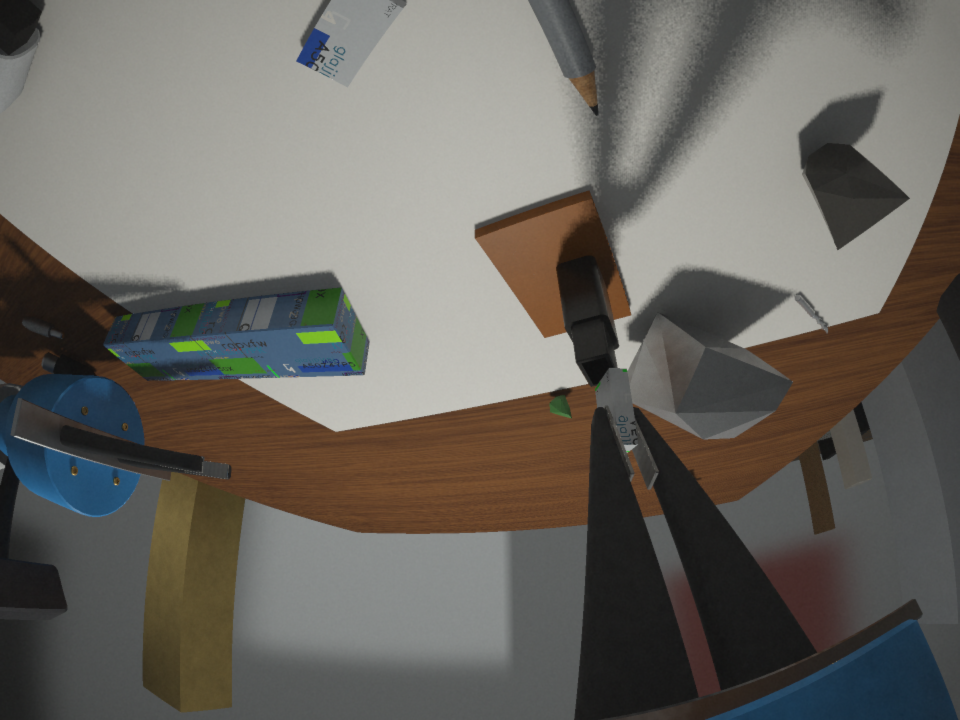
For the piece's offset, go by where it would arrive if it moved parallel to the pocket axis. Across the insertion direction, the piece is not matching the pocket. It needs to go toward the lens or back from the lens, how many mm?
Toward the lens, 3 mm.
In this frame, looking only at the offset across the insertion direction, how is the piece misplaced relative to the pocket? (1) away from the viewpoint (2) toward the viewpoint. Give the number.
1
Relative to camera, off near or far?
Far
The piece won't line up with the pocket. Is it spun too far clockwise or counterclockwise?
It's spun 30° too far clockwise.
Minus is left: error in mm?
3 mm
